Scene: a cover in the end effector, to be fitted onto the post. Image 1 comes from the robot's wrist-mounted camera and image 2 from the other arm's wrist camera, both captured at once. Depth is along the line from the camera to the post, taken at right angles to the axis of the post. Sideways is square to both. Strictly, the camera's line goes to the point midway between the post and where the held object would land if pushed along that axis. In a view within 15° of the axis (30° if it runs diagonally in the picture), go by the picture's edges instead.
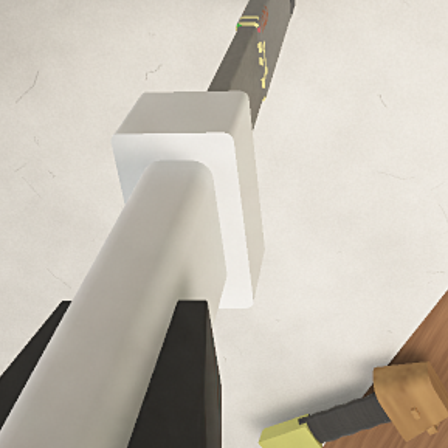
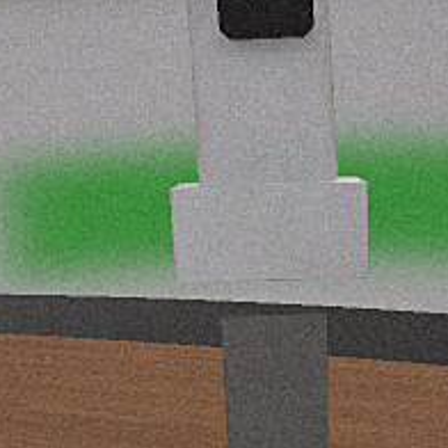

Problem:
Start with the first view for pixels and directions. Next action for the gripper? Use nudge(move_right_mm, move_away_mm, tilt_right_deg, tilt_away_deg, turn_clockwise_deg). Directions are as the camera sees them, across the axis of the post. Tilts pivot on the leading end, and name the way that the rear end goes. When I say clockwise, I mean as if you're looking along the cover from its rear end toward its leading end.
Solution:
nudge(0.0, 0.0, 0, 0, 0)
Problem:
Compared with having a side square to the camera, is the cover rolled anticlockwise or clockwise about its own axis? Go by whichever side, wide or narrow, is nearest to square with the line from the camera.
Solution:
anticlockwise
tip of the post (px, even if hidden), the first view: (214, 158)
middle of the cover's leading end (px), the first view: (206, 177)
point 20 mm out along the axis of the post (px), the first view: (185, 232)
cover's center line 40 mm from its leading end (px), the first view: (126, 382)
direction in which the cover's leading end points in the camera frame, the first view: [0.02, -0.53, 0.85]
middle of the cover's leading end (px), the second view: (272, 272)
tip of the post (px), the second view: (273, 312)
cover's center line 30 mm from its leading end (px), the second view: (261, 62)
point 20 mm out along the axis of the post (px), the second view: (267, 174)
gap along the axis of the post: 6 mm
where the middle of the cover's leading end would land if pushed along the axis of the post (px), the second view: (273, 312)
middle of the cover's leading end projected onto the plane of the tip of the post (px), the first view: (214, 158)
